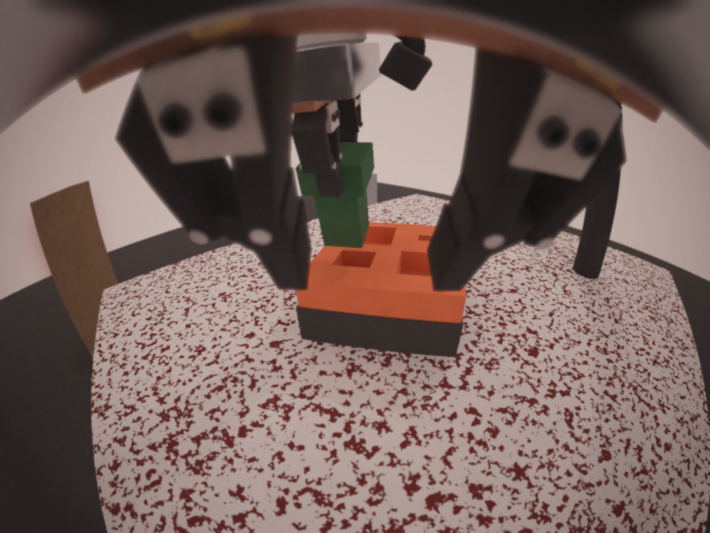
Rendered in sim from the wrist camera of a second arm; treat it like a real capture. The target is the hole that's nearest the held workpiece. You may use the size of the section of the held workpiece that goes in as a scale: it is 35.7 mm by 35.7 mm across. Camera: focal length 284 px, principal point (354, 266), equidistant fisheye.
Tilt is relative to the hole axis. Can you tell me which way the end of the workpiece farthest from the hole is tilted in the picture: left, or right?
Left
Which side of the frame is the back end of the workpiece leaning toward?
Left
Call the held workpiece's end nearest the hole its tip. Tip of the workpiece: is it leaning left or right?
Right.
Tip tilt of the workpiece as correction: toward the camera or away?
As correction, the tip should be tilted 18° toward the camera.
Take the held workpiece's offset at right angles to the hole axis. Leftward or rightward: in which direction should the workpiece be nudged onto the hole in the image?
Rightward
